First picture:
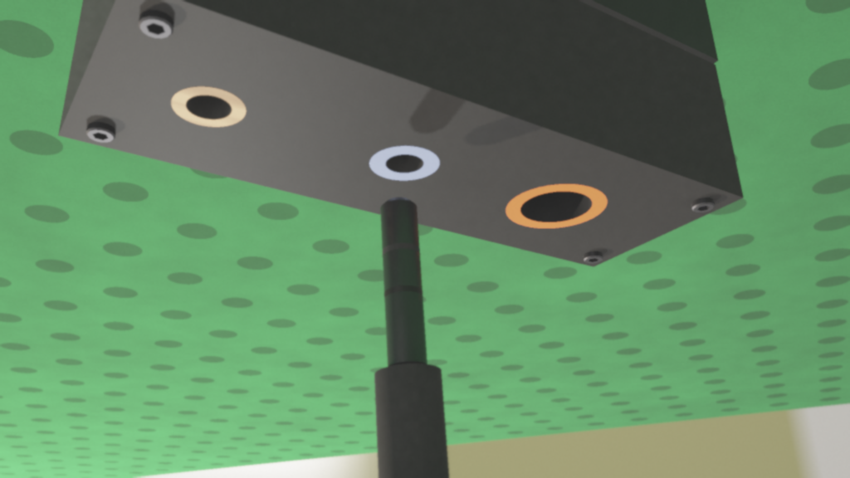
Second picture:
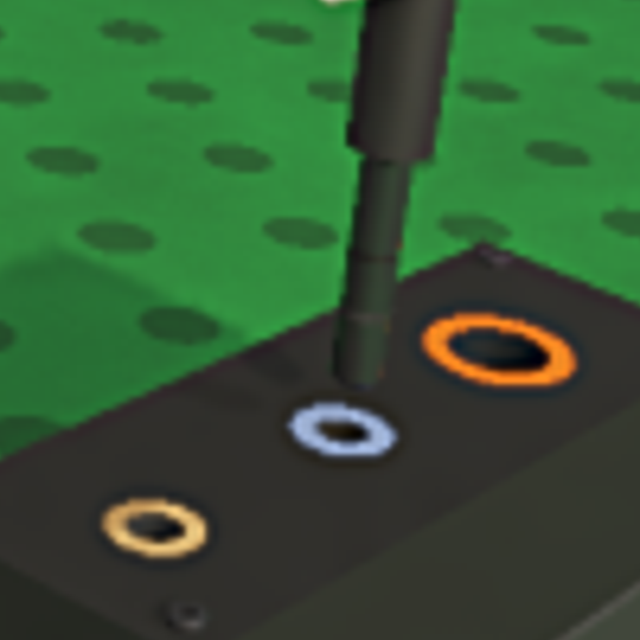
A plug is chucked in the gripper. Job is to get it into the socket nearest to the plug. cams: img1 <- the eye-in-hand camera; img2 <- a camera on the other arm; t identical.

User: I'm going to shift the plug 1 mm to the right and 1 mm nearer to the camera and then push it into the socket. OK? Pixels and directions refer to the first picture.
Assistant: No. Swing the plug's back end 2.1° to the left, pivoting on its tip. Then make that move, and push it straight in.
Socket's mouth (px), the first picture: (404, 163)
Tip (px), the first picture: (398, 203)
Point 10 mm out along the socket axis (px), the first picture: (405, 214)
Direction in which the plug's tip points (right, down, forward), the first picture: [-0.06, -0.91, 0.41]
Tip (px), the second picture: (354, 381)
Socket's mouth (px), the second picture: (342, 431)
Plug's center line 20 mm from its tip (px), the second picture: (377, 225)
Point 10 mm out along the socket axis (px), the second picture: (354, 357)
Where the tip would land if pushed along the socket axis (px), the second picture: (346, 436)
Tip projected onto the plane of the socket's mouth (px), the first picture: (397, 165)
